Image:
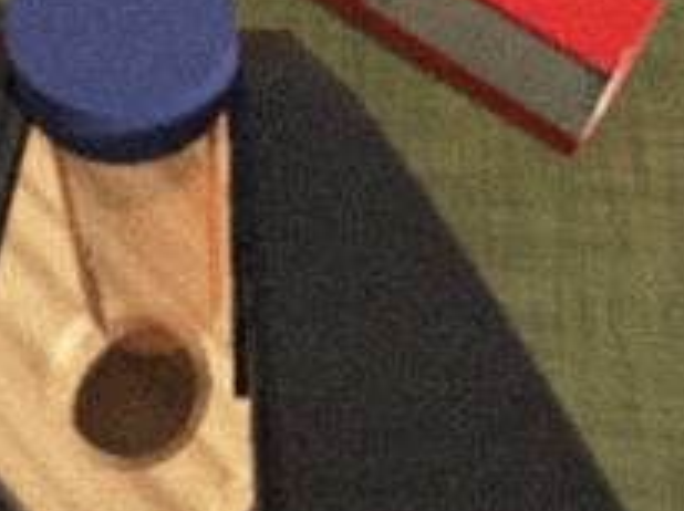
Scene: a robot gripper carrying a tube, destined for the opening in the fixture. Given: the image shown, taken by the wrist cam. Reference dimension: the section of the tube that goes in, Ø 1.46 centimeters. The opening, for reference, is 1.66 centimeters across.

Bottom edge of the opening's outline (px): (128, 455)
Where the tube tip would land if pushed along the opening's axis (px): (168, 369)
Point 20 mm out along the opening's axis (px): (116, 334)
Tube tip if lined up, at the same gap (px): (107, 299)
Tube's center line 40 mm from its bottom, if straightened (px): (127, 124)
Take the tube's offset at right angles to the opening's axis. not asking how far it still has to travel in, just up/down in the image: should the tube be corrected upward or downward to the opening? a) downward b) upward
a
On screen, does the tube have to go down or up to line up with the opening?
Down
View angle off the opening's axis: 14°
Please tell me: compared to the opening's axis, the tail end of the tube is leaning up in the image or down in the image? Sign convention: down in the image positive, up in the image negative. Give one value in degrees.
-7
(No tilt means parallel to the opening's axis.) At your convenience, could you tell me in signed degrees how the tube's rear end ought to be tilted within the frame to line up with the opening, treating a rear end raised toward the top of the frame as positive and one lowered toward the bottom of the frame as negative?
-7°
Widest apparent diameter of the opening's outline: 145 px
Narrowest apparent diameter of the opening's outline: 135 px
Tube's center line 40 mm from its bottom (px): (127, 68)
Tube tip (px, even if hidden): (154, 285)
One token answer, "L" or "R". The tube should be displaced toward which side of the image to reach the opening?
L
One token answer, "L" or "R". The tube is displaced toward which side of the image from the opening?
R
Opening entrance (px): (129, 380)
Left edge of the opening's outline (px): (60, 381)
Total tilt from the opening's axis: 7°
